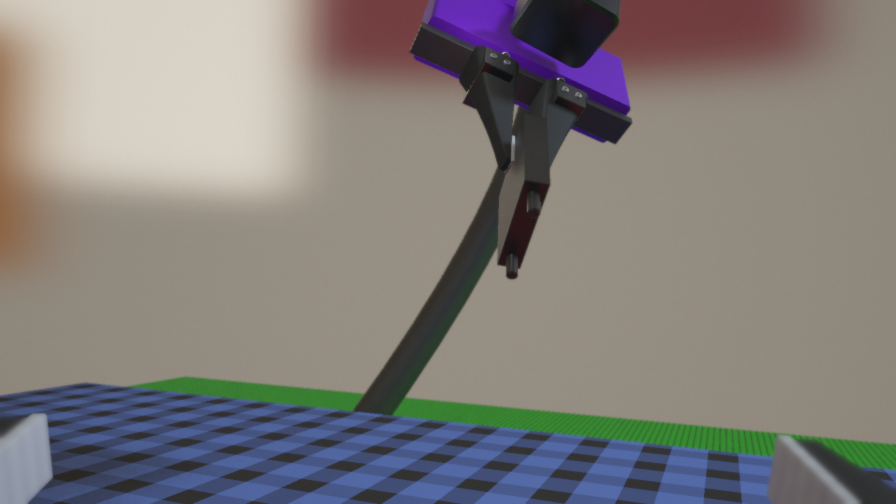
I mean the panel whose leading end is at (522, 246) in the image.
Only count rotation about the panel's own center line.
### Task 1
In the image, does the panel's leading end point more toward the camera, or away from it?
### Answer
Toward
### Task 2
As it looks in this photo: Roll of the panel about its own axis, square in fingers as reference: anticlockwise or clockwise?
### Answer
Anticlockwise
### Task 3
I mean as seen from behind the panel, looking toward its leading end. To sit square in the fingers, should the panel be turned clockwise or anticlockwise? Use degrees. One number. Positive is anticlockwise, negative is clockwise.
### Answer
14.2
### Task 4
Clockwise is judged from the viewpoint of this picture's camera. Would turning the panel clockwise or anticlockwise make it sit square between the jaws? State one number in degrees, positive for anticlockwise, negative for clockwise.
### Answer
-14.2
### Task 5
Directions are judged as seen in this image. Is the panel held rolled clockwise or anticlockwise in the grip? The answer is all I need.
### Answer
Anticlockwise
